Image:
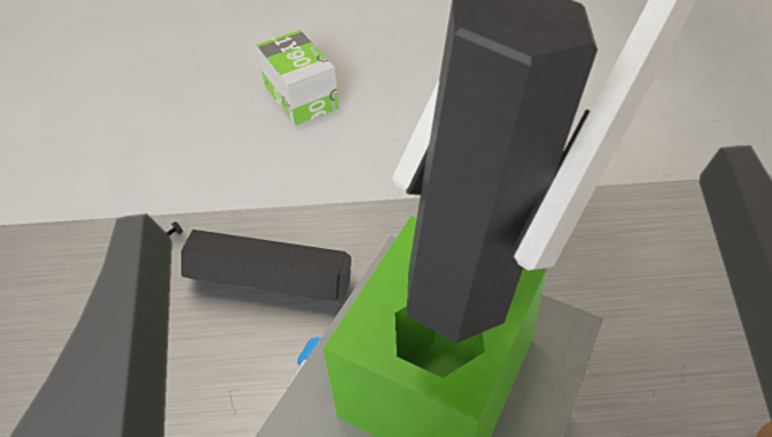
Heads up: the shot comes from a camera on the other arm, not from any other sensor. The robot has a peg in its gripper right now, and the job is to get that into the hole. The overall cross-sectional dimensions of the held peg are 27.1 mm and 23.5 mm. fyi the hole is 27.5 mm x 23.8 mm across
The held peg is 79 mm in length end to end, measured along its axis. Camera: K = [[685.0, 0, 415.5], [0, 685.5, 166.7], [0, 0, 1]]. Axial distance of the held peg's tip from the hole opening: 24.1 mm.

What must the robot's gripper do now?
Swing the peg's upper end 7° left and 3° to the near side, pivoting on its tip. Turn it 5° counterclockwise, as seen from its upper end. Move the peg 3.7 mm left and 5.0 mm to the far side. Then guide it straight in.
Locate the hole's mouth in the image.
(438, 331)
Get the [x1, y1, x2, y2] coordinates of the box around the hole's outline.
[394, 292, 484, 375]
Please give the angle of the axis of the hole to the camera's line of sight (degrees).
31°
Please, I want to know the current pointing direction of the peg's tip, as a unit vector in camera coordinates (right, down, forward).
[-0.11, 0.73, 0.68]
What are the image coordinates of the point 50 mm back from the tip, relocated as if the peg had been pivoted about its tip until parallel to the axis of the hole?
(462, 150)
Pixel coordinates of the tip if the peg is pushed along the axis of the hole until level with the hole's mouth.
(451, 348)
